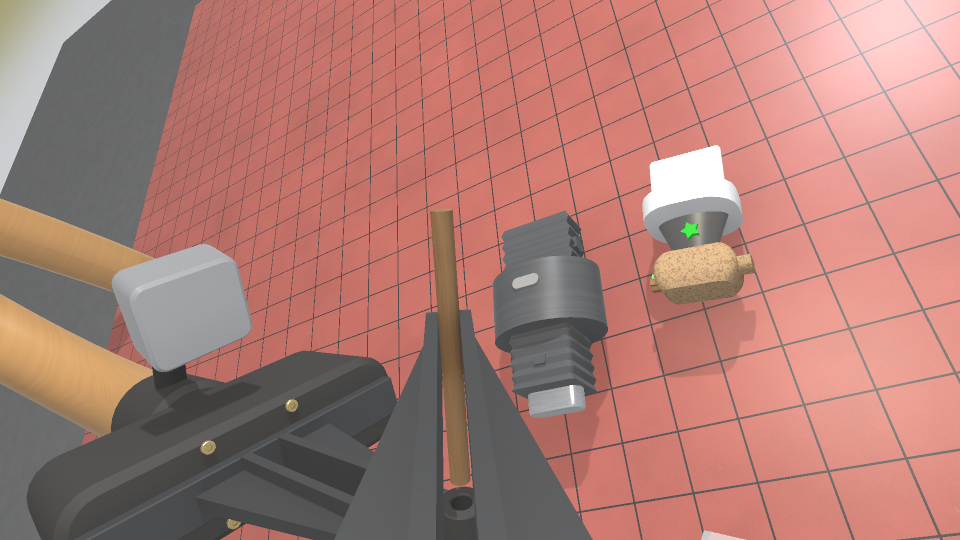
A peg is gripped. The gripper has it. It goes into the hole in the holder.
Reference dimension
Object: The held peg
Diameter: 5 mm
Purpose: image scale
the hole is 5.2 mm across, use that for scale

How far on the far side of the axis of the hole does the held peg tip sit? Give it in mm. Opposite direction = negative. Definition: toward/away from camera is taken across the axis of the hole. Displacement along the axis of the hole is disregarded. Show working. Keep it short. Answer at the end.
Tip at x=460, y=479, hole at x=461, y=501
Gap along the axis ≈ 4.5 mm
Pushed straight in, it lands at x=461, y=494
Its miss has a component of 6.6 px farther from the camera
Scale that way ≈ 2.85 px/mm
Offset = 6.6 / 2.85 = 2.3 mm
So: 2.3
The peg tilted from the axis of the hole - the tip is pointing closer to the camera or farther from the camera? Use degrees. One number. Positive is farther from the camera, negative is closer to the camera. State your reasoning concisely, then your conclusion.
If it were straight, the peg would be seen about 51° from end-on
It's seen about 57° from end-on
Its back end leans 57 - 51 = 6° farther from the camera, so its tip points closer to the camera
So: -6
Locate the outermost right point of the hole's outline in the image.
x=472, y=500
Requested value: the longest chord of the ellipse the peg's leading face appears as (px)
20
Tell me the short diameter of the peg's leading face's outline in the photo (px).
12
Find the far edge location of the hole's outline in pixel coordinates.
x=461, y=494
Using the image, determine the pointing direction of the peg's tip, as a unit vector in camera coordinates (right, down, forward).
[0.05, 0.97, 0.22]
